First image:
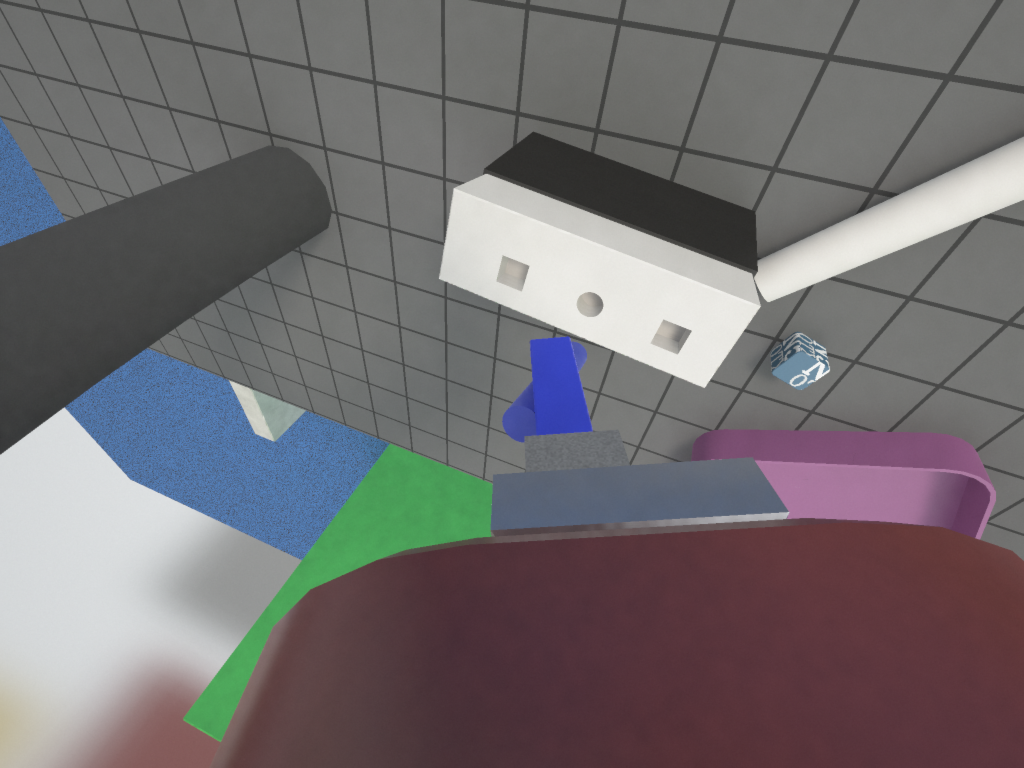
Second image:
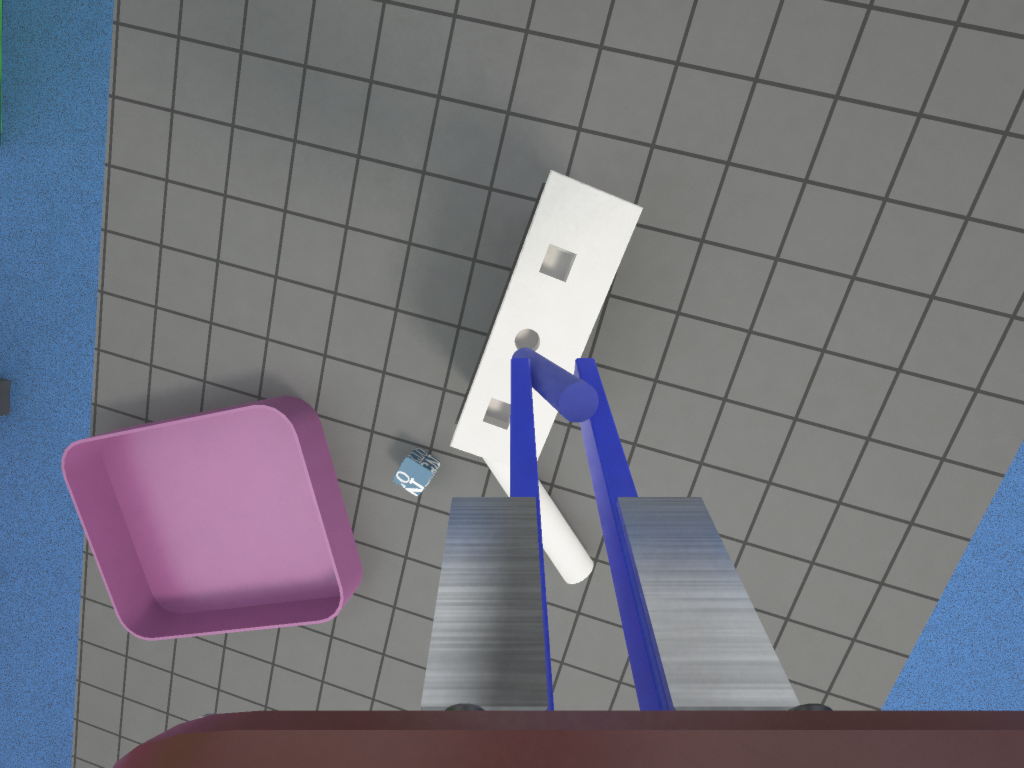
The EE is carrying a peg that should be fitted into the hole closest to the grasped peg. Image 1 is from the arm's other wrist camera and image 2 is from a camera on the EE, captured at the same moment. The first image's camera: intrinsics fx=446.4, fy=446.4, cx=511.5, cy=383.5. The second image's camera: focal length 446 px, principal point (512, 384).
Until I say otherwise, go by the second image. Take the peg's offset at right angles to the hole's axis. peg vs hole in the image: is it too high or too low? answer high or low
low
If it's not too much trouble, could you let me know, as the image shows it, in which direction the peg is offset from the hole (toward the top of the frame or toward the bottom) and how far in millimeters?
Toward the bottom of the frame, 1.7 mm
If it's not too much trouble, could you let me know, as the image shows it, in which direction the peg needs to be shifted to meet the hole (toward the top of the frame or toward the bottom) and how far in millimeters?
Toward the top of the frame, 1.7 mm
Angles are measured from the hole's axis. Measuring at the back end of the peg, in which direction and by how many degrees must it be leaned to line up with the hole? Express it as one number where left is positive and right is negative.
+11.5°
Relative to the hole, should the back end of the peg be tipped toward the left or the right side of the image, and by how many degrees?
Toward the left side, 11.5 degrees
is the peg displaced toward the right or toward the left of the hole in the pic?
toward the left
